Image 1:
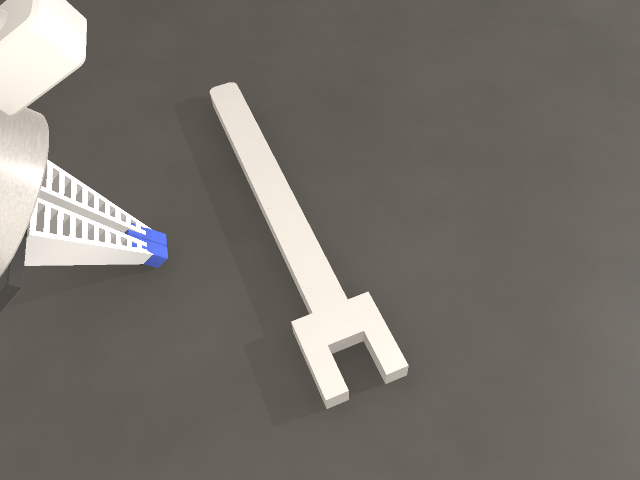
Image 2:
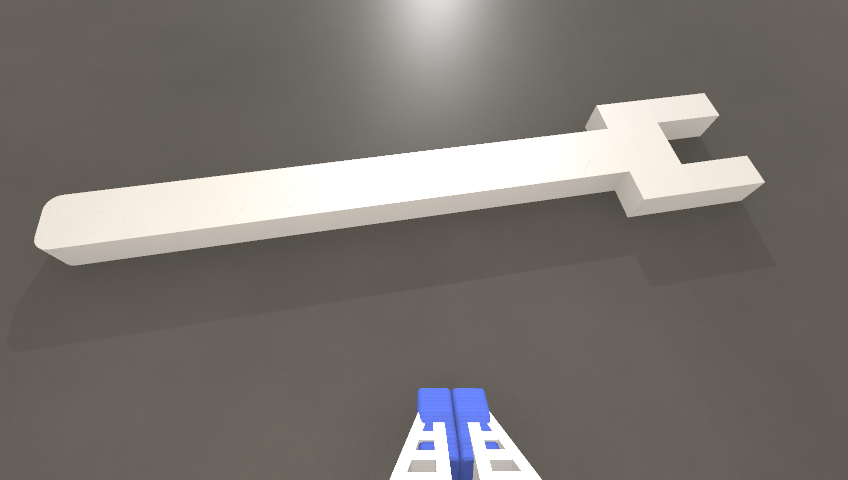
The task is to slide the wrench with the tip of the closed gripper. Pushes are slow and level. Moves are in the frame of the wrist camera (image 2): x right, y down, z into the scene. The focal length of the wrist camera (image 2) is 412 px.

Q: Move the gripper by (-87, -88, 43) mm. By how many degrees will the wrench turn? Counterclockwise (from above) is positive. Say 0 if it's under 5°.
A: -24

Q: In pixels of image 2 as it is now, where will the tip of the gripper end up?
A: (197, 107)
